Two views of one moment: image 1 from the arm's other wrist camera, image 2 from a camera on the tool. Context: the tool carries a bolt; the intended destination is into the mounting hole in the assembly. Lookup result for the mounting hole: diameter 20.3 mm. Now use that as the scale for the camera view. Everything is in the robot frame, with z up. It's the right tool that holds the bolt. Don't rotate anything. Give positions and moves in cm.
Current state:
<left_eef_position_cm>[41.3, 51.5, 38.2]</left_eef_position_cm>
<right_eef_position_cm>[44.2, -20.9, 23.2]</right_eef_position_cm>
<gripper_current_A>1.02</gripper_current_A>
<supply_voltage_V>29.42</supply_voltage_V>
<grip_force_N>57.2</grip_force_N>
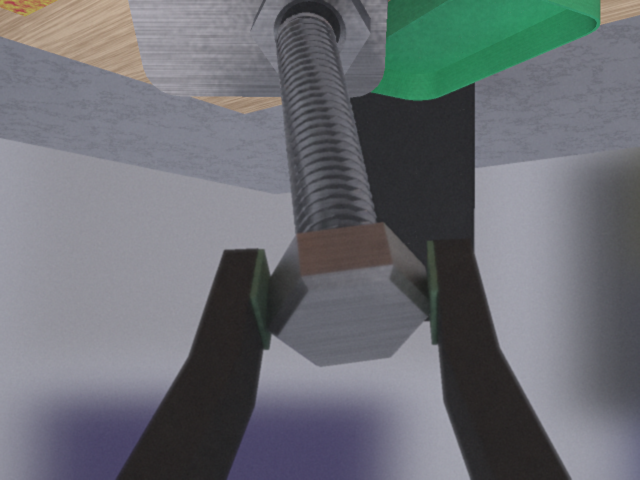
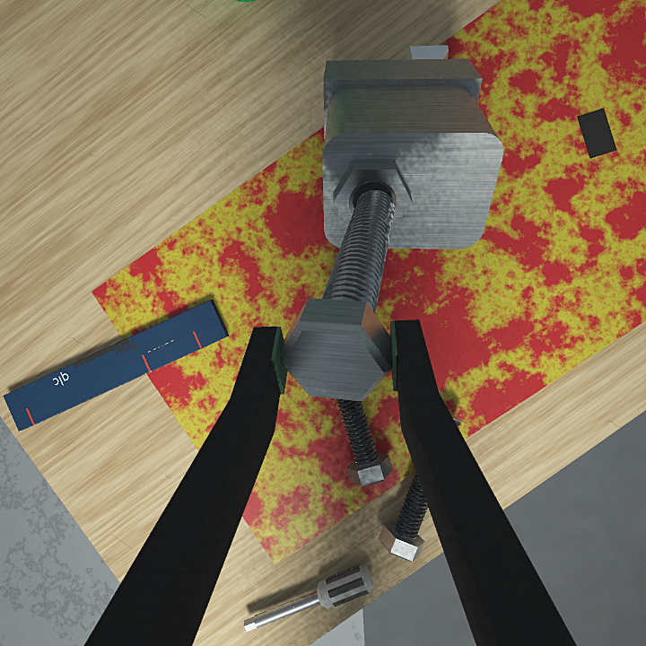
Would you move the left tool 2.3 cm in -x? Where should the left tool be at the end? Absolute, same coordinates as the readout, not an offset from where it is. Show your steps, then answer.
Now at [41.3, 51.5, 38.2]
Move by [-2.3, 0.0, 0.0]
x: 41.3 - 2.3 = 39.0
y: 51.5 + 0.0 = 51.5
z: 38.2 + 0.0 = 38.2
So: [39.0, 51.5, 38.2]
